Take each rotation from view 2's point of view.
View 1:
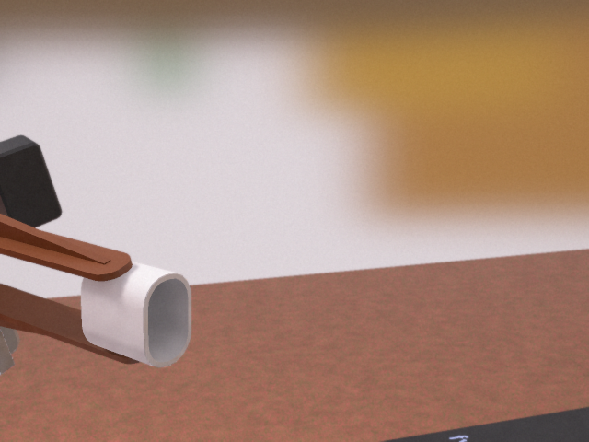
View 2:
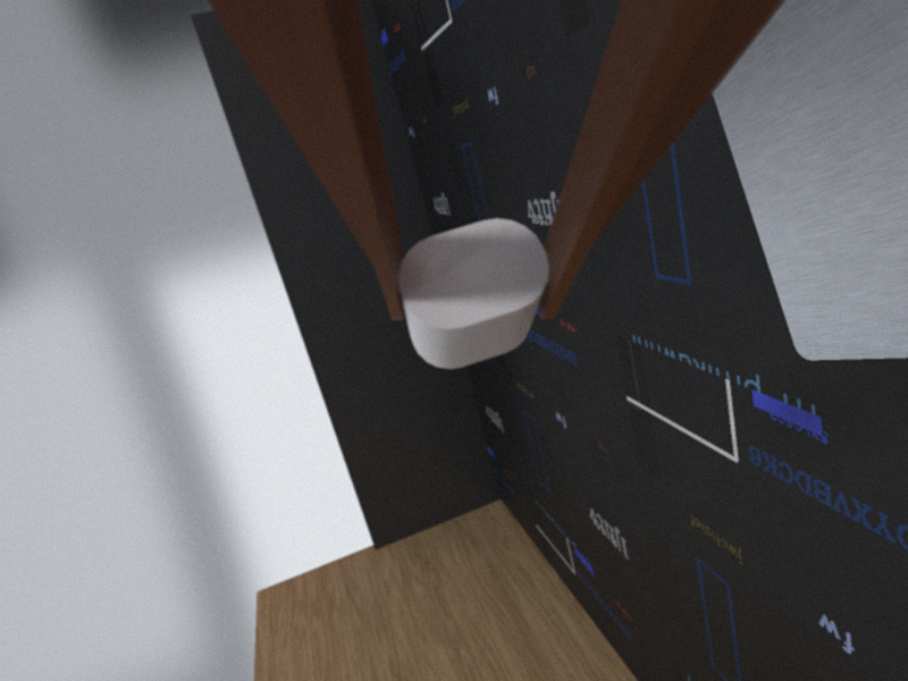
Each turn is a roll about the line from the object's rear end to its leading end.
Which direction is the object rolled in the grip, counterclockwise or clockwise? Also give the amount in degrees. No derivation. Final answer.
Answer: Counterclockwise, 19°
